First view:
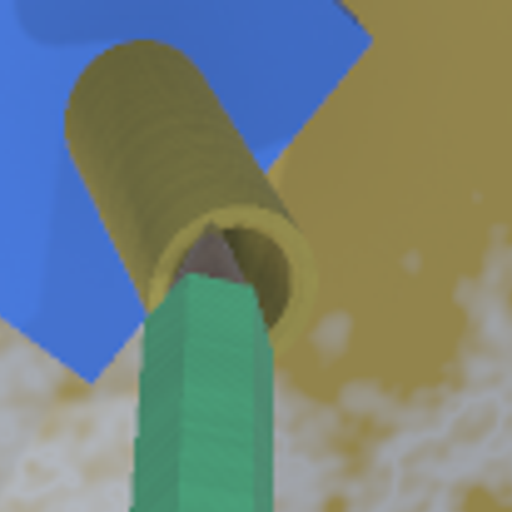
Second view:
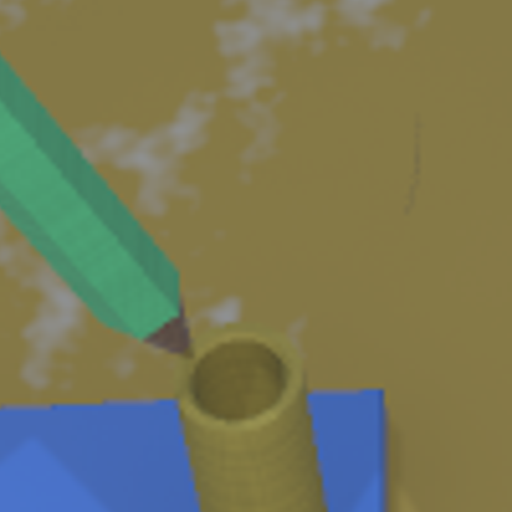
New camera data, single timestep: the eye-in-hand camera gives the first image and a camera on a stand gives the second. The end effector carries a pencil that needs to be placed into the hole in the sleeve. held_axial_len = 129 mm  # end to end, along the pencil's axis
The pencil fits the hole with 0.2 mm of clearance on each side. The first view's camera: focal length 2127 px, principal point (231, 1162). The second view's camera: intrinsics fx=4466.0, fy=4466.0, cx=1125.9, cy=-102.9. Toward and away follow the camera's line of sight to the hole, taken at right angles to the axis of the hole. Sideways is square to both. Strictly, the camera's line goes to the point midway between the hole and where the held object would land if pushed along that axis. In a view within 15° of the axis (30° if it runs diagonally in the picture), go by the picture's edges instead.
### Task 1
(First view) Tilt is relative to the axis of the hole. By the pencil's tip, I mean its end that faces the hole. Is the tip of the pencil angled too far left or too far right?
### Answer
Too far right
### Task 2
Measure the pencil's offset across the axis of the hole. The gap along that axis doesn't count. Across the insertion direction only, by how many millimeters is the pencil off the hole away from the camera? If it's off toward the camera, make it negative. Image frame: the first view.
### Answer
-5.6 mm
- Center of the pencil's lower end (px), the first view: (211, 228)
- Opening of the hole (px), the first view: (234, 293)
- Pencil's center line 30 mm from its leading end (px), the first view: (205, 430)
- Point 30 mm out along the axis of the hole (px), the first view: (342, 489)
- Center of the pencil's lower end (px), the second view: (189, 355)
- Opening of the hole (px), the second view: (237, 376)
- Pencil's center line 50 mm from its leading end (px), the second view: (33, 171)
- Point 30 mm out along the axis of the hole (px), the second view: (206, 219)
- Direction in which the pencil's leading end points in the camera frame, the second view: [0.11, 0.44, 0.89]
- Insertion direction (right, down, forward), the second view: [-0.06, 0.60, 0.80]
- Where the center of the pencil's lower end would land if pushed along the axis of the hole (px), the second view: (190, 356)
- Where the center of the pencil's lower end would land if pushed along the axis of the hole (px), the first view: (210, 226)
